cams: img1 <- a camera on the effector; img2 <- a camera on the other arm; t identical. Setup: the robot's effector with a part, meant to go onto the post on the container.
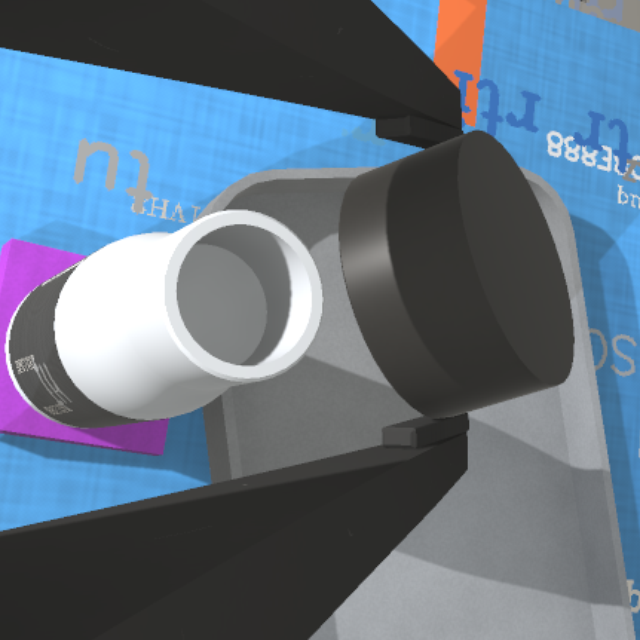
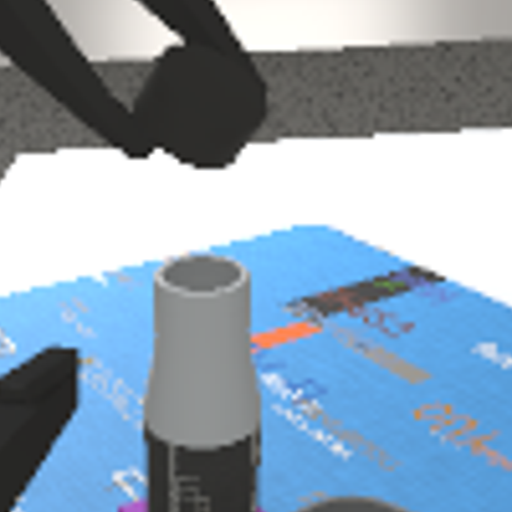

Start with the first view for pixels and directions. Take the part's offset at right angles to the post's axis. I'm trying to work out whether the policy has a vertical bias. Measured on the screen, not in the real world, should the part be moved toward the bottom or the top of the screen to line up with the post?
Top
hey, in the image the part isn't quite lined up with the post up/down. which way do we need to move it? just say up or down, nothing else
up
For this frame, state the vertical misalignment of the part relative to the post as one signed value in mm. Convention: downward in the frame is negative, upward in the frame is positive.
-7 mm
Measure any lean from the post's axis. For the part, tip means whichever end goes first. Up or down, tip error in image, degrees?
Down 2°
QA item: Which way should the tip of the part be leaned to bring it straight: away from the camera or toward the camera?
The tip should be leaned 35° away from the camera.
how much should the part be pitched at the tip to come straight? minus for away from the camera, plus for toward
-35°
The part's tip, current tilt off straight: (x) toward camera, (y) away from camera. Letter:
x
